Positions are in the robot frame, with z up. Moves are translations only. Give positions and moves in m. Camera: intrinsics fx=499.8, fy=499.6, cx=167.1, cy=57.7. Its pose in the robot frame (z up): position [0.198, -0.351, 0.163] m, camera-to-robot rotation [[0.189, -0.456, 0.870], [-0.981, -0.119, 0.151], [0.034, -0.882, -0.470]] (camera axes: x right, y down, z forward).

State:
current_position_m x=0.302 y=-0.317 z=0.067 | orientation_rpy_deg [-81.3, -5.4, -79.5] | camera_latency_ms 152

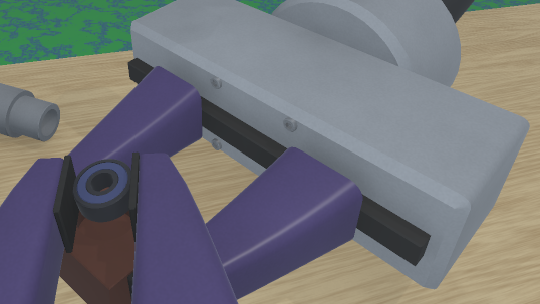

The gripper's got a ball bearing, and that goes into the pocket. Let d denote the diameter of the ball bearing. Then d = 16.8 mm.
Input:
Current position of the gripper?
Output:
x=0.302 y=-0.317 z=0.067
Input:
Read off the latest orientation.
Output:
[-81.3, -5.4, -79.5]
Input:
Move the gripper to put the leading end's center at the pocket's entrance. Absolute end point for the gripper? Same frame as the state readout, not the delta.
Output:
x=0.307 y=-0.315 z=0.054
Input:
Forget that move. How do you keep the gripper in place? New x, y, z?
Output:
x=0.302 y=-0.317 z=0.067
